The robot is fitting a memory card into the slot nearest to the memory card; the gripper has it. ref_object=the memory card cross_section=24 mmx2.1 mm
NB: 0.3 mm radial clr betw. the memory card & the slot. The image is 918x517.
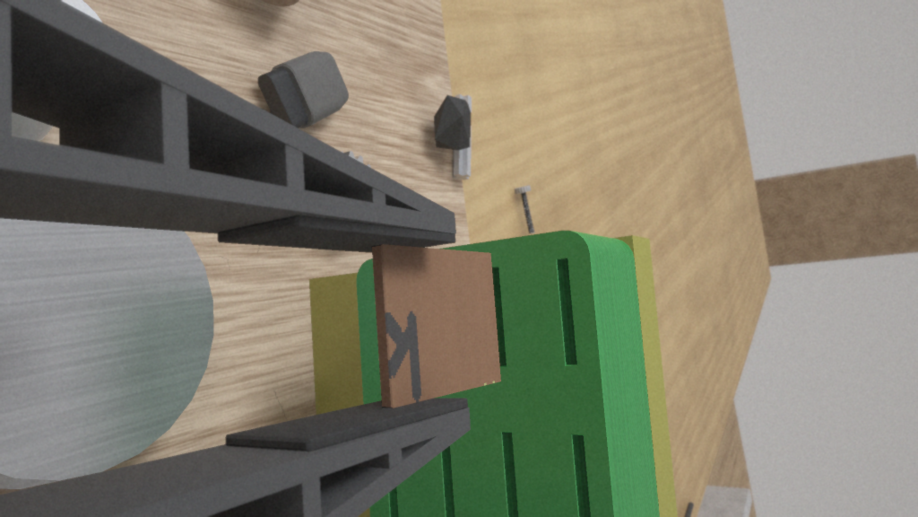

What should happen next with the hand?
It's lined up and straight, so push it straight in.
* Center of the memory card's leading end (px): (491, 316)
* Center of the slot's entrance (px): (566, 311)
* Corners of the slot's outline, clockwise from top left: (556, 259), (567, 258), (576, 364), (565, 365)
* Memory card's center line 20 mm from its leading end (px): (429, 321)
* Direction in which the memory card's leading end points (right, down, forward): [0.55, 0.03, 0.84]
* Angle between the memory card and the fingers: 0°
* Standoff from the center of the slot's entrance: 35 mm
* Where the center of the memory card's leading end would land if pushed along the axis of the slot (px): (567, 311)
